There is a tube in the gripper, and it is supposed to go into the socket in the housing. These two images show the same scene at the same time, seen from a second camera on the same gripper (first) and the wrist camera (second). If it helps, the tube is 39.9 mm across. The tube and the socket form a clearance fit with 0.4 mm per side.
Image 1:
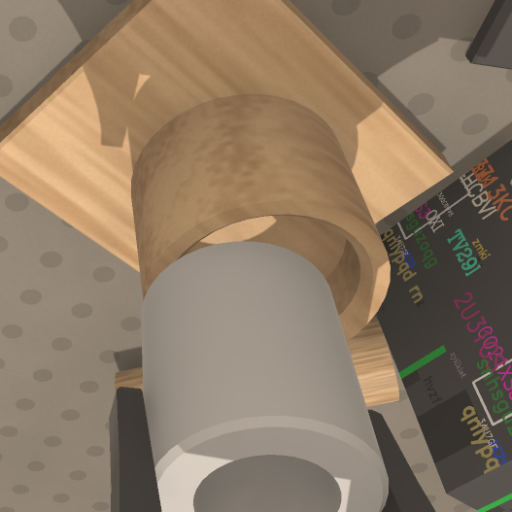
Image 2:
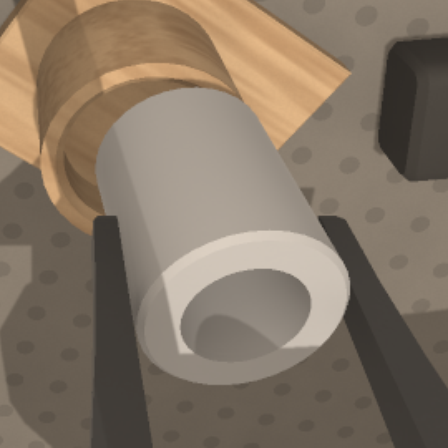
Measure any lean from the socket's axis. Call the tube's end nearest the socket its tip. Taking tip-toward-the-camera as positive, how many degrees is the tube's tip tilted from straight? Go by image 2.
6 degrees
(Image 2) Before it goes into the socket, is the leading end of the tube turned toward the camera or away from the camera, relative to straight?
toward
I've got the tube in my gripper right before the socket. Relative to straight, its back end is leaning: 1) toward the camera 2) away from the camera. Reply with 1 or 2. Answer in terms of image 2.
2
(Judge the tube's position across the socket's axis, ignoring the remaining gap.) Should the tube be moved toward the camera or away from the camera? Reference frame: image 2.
away from the camera
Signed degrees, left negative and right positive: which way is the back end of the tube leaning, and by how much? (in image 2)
+3°
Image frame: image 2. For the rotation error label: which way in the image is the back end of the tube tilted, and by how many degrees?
Right, 3°
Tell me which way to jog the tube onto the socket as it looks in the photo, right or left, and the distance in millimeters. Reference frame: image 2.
Left, 7 millimeters
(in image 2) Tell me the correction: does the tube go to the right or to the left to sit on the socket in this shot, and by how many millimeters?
To the left, 7 millimeters
